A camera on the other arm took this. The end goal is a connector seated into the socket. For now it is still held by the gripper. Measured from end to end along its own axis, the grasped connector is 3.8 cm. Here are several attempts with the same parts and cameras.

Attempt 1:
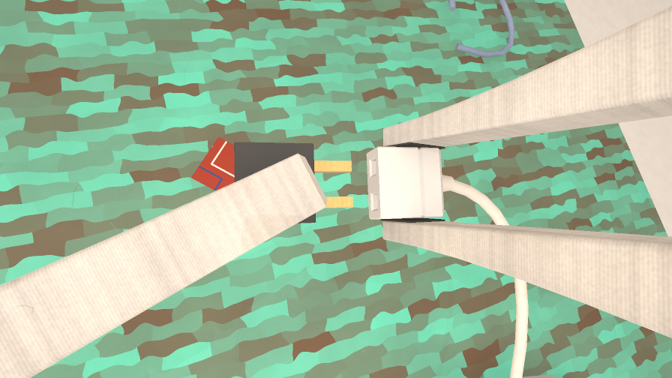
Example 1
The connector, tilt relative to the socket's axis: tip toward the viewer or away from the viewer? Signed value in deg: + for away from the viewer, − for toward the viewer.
0

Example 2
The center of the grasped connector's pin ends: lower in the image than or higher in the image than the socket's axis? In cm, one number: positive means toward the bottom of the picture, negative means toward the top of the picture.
0.00

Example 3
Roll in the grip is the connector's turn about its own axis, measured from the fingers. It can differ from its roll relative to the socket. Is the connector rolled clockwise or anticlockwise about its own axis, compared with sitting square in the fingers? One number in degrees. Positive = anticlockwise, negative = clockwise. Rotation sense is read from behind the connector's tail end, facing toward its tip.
0

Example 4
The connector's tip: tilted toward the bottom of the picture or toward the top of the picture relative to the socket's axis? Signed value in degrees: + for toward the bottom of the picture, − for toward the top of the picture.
0

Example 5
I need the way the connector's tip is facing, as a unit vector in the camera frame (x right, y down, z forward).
[0.97, -0.01, 0.25]

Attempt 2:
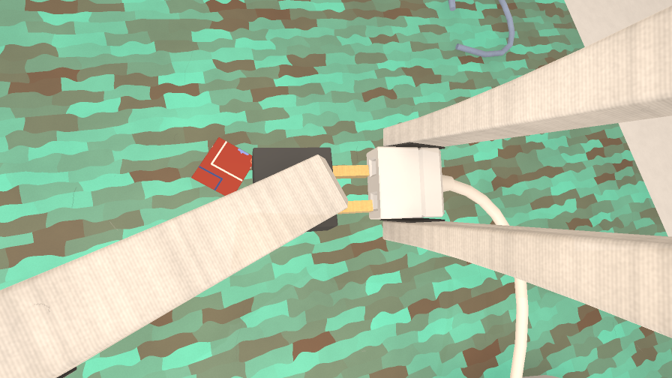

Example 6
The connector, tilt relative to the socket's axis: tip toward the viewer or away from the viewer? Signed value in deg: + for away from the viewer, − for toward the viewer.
1

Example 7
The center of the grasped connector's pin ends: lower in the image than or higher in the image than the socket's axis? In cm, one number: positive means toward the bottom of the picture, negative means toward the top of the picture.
0.15

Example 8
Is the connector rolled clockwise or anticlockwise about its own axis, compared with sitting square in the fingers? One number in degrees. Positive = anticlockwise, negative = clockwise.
0

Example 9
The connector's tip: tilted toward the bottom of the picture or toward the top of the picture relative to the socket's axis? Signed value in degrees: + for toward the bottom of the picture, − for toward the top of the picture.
-1

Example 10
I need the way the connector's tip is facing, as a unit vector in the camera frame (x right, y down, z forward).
[0.97, -0.04, 0.26]

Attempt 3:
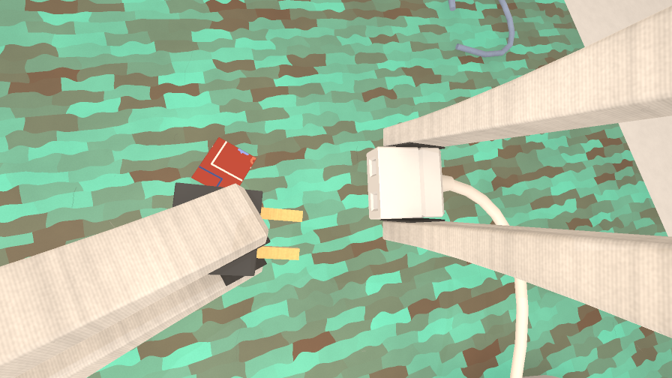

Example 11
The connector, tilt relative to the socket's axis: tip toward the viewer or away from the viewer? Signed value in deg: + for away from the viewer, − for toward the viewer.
3

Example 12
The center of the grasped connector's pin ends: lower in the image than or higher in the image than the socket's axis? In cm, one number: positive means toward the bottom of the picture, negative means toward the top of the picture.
1.63

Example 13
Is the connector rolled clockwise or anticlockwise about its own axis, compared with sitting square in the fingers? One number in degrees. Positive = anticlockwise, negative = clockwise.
-25

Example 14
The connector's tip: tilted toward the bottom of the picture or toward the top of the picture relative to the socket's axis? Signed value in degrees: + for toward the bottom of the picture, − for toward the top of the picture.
7

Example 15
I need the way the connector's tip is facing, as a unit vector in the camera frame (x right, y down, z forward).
[0.95, 0.10, 0.29]

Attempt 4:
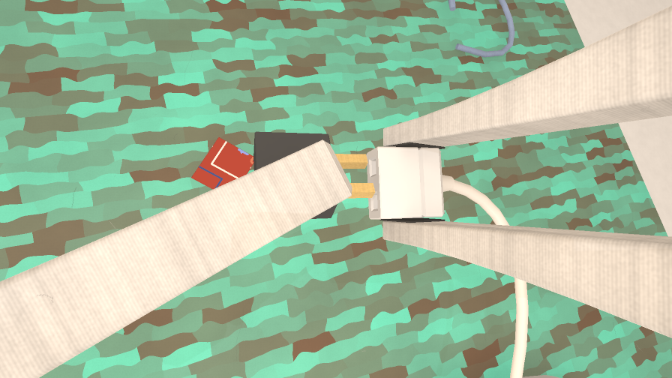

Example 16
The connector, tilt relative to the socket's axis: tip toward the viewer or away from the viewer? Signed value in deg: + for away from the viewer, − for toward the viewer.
1

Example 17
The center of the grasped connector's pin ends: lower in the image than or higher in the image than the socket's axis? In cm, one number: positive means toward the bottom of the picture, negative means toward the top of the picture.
-0.30

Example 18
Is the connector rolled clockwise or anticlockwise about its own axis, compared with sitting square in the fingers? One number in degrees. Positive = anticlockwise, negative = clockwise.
28

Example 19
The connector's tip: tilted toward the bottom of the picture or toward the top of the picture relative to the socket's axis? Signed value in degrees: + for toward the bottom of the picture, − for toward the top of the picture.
0

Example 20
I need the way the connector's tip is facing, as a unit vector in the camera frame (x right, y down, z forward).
[0.96, -0.01, 0.26]

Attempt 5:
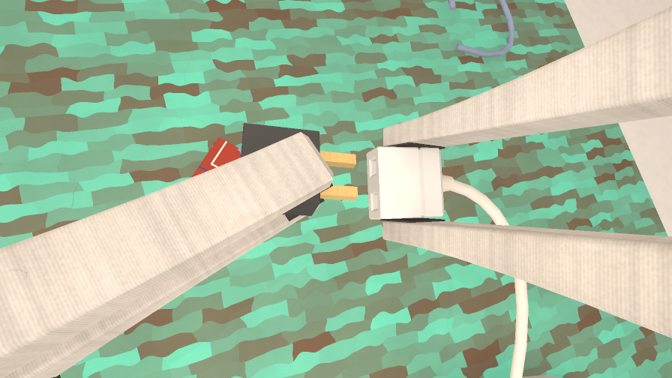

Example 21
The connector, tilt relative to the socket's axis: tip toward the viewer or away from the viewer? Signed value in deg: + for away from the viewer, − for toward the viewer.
0

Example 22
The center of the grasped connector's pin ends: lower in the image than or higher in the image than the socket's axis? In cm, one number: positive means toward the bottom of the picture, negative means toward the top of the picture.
-0.24

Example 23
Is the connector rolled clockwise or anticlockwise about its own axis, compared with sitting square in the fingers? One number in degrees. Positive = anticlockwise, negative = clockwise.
0

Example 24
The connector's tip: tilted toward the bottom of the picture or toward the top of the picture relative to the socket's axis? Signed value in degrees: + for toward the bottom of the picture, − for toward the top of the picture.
5

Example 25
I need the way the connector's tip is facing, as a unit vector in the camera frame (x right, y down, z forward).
[0.97, 0.07, 0.24]
